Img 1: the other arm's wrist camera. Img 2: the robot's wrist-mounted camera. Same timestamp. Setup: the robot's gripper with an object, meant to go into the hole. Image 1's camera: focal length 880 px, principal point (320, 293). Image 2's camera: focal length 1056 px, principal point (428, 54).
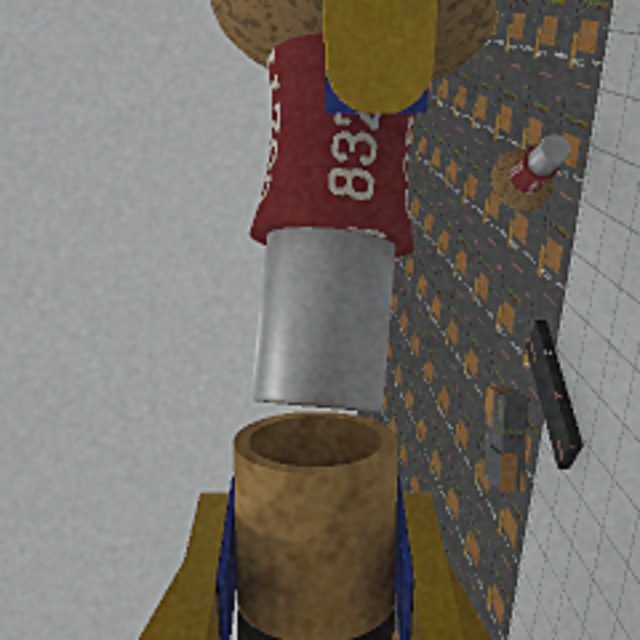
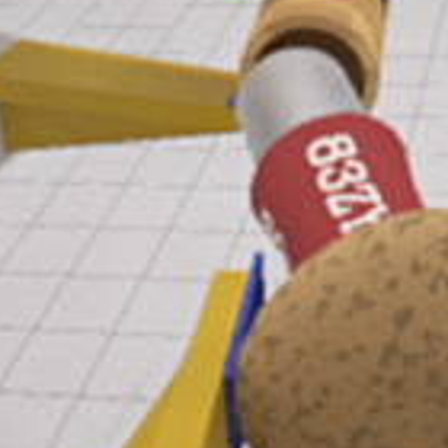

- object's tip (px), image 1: (316, 406)
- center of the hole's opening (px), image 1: (315, 439)
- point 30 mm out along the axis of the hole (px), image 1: (315, 134)
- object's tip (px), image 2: (291, 96)
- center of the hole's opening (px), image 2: (309, 79)
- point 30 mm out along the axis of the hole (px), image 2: (273, 229)
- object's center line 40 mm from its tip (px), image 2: (410, 353)
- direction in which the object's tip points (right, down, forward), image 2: [-0.35, -0.50, 0.80]
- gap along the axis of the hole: 4.1 mm
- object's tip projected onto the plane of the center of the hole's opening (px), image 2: (295, 79)
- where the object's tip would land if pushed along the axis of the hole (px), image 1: (316, 445)
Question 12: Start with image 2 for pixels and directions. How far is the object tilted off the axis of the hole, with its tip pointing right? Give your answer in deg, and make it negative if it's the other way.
-22
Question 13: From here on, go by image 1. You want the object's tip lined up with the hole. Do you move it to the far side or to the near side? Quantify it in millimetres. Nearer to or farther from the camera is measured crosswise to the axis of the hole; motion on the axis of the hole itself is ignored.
far side, 1.6 mm
